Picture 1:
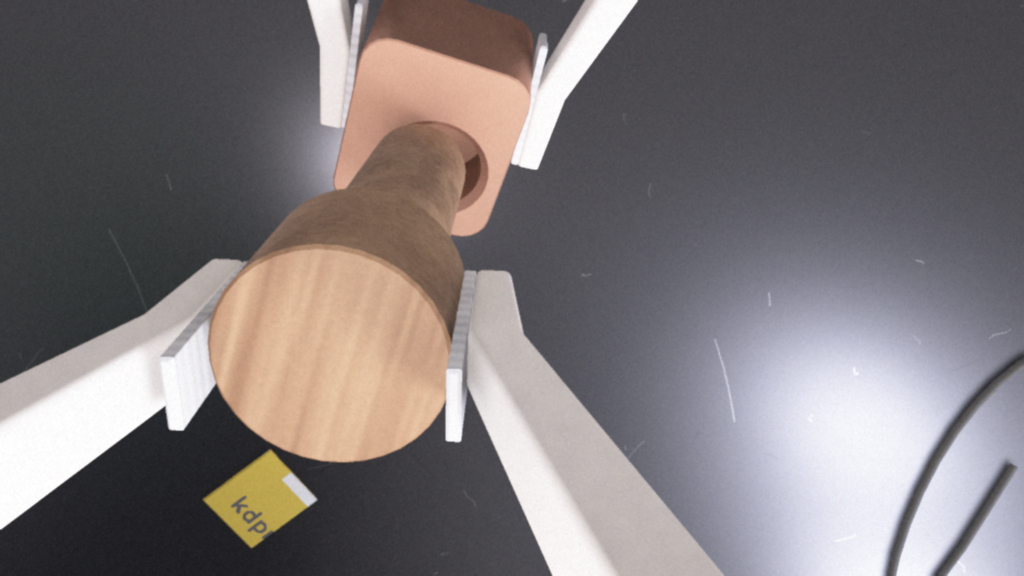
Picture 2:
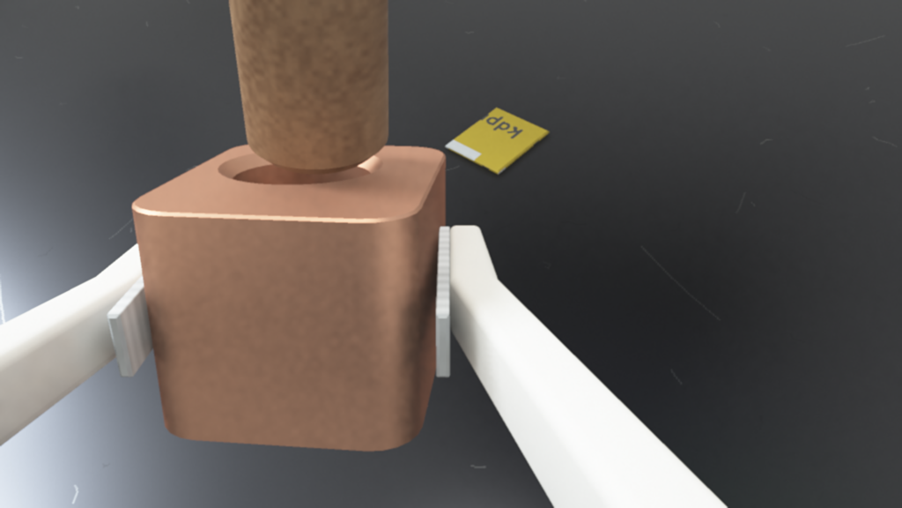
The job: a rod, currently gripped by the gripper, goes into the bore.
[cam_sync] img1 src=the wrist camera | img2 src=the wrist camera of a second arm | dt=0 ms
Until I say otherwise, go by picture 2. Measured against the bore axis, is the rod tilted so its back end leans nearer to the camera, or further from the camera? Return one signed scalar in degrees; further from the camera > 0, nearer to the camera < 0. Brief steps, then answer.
If it were straight, the rod would be seen about 79° from end-on
It's seen about 62° from end-on
Its back end leans 79 - 62 = 17° nearer to the camera, so its tip points further from the camera
=> -17
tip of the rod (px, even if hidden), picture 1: x=419, y=168
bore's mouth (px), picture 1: x=433, y=170
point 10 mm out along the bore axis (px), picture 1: x=429, y=192
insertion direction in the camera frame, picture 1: [0.04, -0.64, 0.77]
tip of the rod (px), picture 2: x=319, y=145
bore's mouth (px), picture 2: x=302, y=164
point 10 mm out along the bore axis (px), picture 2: x=298, y=103
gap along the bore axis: 3.6 mm
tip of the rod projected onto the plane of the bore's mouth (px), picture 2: x=320, y=167
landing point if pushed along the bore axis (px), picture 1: x=421, y=161
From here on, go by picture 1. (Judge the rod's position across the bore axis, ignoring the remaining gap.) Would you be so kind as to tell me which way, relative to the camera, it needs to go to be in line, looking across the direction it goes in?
Away from the camera
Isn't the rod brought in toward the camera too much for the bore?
Yes
